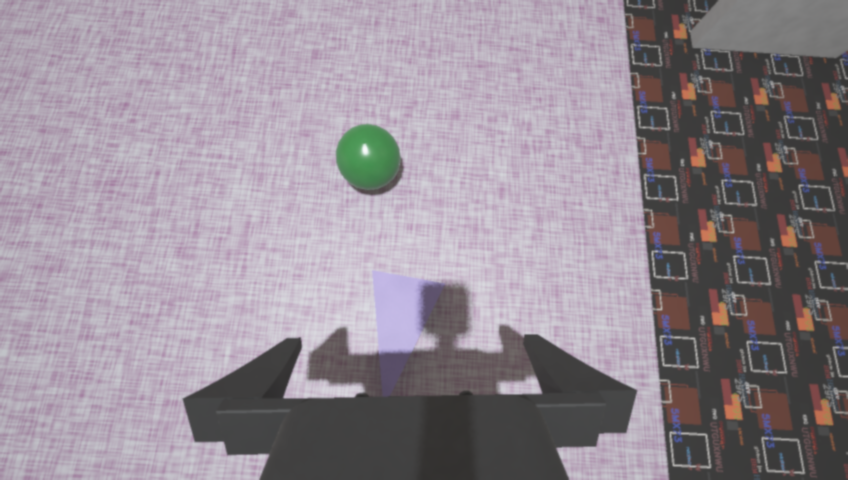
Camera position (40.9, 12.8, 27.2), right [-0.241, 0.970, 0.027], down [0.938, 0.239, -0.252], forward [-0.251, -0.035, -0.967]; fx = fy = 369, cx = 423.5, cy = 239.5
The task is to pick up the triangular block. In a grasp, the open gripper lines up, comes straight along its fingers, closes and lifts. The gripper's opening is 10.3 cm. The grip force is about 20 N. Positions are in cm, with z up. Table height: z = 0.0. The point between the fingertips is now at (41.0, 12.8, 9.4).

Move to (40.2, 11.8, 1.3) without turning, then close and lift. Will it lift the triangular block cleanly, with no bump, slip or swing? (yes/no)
no
